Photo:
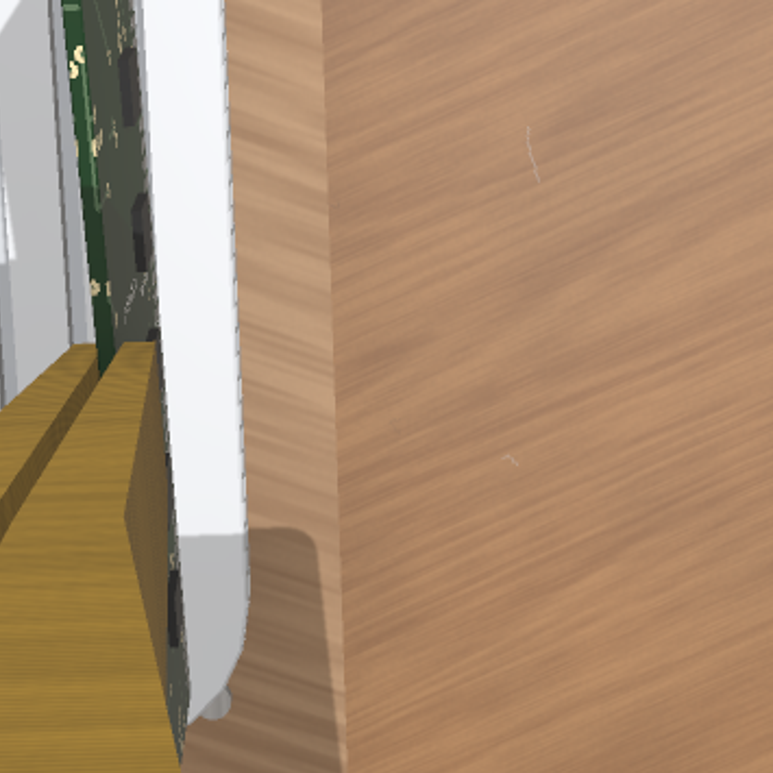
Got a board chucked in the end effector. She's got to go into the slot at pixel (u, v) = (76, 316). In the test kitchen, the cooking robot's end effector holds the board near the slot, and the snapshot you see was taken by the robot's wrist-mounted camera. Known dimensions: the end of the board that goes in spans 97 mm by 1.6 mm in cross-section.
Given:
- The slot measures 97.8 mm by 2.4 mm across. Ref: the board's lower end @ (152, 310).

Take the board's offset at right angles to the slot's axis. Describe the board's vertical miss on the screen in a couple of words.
Too far up

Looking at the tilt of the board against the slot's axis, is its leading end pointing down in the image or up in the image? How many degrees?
16° up

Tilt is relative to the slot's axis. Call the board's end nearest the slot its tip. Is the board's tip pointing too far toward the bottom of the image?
No
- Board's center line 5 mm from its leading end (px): (147, 325)
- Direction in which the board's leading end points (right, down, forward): [-0.02, -0.44, 0.90]

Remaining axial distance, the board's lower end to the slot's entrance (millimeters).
Unclear from nearly end-on: probably 14 to 36 mm. A side view would help.
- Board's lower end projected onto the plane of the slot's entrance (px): (175, 298)
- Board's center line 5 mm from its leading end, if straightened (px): (147, 312)
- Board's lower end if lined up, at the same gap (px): (36, 332)
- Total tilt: 16°
